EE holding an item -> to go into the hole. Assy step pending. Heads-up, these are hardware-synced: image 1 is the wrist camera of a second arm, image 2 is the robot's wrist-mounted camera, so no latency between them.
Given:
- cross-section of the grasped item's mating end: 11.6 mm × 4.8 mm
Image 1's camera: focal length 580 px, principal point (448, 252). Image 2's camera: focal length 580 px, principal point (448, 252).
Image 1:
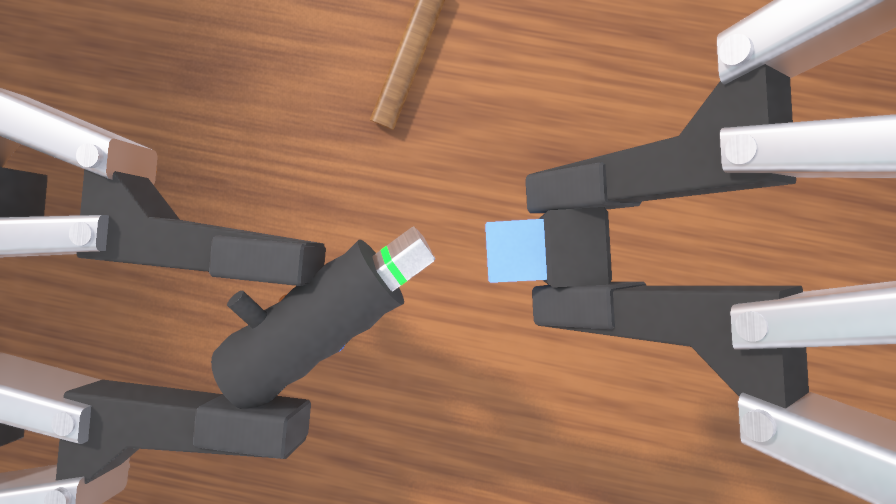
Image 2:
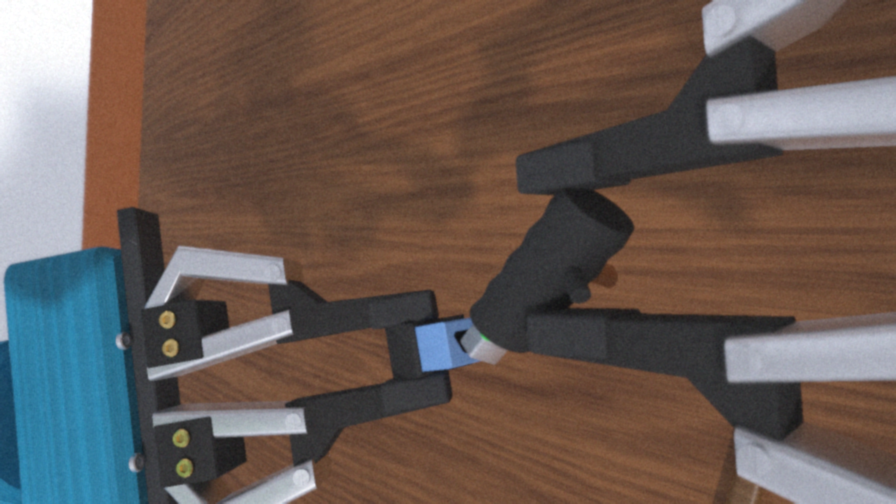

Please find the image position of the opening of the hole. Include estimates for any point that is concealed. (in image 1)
(487, 252)
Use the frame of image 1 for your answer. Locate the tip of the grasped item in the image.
(423, 240)
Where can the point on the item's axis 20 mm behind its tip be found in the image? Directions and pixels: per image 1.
(343, 298)
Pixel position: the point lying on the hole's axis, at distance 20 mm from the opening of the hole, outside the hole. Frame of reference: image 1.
(396, 257)
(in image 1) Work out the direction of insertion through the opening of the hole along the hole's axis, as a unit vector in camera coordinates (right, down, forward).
[0.99, -0.06, -0.09]
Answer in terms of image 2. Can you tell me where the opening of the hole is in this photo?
(472, 339)
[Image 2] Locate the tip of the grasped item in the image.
(481, 353)
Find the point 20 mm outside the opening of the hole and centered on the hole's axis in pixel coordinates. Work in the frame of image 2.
(529, 331)
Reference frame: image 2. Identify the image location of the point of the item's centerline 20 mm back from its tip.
(525, 299)
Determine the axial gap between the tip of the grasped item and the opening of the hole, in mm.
12
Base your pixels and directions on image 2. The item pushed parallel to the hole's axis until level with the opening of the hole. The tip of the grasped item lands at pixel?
(447, 358)
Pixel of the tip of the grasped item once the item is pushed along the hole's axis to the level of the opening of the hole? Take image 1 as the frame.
(485, 236)
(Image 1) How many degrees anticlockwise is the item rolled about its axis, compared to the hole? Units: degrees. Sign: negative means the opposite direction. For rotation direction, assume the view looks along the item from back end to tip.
-31
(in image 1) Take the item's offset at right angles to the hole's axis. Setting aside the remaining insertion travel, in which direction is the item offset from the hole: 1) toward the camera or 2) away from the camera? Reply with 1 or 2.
1
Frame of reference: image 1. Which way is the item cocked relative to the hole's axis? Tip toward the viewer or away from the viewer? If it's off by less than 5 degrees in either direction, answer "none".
none
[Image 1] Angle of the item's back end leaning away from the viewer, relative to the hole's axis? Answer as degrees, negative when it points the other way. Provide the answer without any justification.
-1
